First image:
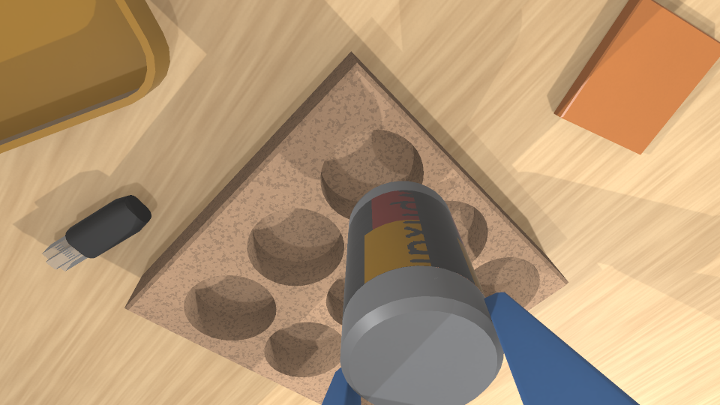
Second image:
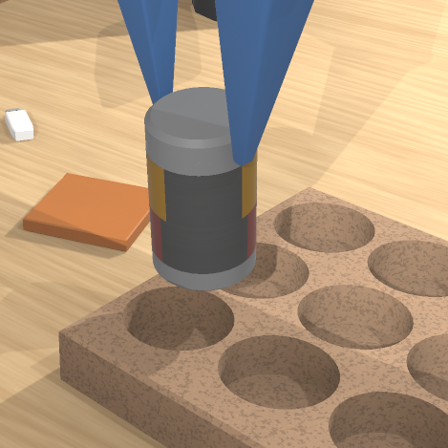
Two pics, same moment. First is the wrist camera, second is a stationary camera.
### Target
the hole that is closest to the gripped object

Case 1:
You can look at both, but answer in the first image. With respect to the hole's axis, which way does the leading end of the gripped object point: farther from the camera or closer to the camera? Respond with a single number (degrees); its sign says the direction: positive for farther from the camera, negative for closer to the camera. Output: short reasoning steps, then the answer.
If it were straight, the gripped object would be seen about 36° from end-on
It's seen about 30° from end-on
Its tail end leans 36 - 30 = 6° closer to the camera, so its leading end points farther from the camera
Answer: +6
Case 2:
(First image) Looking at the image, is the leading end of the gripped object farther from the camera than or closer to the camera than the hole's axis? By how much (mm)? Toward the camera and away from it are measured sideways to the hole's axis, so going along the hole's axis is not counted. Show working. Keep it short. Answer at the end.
The first image: leading end at x=399, y=225, hole at x=372, y=179
The second image: leading end at x=204, y=261, hole at x=178, y=317
Let g be the gap along the axis, d the offset away from the first image's camera, and s the offset to the right in the first image
s ≈ 4.2 mm
In the first image it looks 18.4 mm out along the axis: 0.47 g + 0.88 d - 0.03 s = 18.4
In the second image it looks 19.9 mm out along the axis: 0.82 g + 0.22 d + 0.53 s = 19.9
Solving: g = 18.6 mm, d = 11.1 mm
Answer: 11.1 mm farther
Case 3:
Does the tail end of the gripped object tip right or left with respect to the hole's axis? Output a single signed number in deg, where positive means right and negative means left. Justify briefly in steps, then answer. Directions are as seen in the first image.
Leading end at x=399, y=225
50 mm back along its center line: x=416, y=328
If it were straight, that would be at x=438, y=336
The difference has a component of 18.8 px left
At about 4.09 px/mm, that's 18.8 / 4.09 = 4.6 mm
Its tail end leans asin(4.6 / 50) = 5° that way, so its leading end points right
Answer: -5
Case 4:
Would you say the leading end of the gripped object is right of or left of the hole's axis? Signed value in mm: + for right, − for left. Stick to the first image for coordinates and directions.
+4.2
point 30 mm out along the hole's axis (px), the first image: x=385, y=221
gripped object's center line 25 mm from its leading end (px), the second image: x=202, y=204
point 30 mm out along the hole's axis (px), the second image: x=179, y=245
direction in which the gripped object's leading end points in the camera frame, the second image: [0.11, 0.80, 0.59]
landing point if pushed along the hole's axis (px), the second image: x=202, y=305
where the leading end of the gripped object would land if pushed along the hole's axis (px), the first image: x=390, y=199
